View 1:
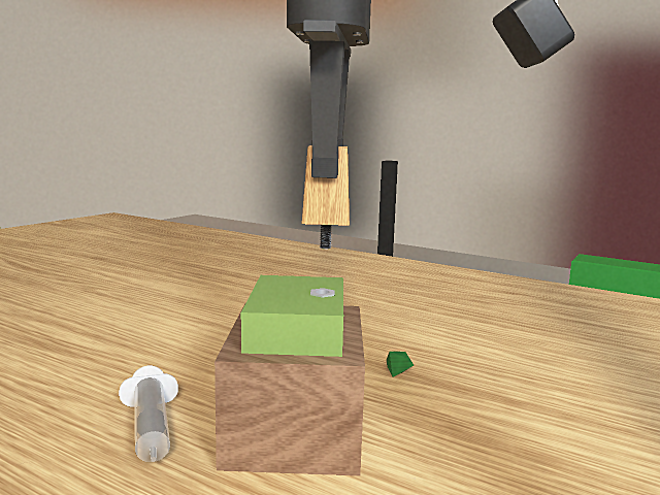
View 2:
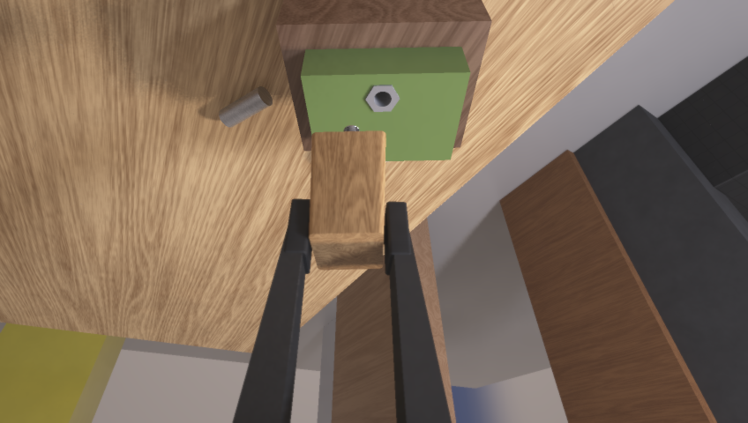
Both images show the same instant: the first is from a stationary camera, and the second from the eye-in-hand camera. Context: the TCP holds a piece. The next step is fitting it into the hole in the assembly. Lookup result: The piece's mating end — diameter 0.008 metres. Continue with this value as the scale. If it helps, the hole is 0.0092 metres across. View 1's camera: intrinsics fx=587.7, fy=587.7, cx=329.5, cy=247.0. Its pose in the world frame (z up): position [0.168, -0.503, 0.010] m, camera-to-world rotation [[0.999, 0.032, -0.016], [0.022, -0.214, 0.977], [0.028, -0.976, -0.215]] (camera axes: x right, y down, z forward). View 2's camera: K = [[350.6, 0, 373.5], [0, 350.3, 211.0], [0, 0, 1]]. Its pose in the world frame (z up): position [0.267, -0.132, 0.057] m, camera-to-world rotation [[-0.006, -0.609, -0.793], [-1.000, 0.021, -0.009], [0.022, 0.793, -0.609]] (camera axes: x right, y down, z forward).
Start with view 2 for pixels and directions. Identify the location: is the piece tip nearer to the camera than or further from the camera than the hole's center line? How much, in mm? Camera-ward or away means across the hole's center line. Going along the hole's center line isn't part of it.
Nearer, 0.6 mm
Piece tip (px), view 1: [325, 247]
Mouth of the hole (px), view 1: [322, 291]
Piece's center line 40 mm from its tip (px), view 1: [326, 187]
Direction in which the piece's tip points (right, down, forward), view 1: [-0.03, 0.98, 0.21]
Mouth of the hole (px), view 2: [382, 99]
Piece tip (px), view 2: [351, 131]
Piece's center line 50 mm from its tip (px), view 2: [349, 216]
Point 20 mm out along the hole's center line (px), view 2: [384, 124]
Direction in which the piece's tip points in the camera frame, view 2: [-0.02, -0.79, 0.61]
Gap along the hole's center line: 25.7 mm
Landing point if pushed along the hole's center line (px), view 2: [352, 98]
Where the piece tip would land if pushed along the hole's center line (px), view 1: [324, 285]

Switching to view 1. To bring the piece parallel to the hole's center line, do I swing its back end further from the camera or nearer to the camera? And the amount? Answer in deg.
0 deg
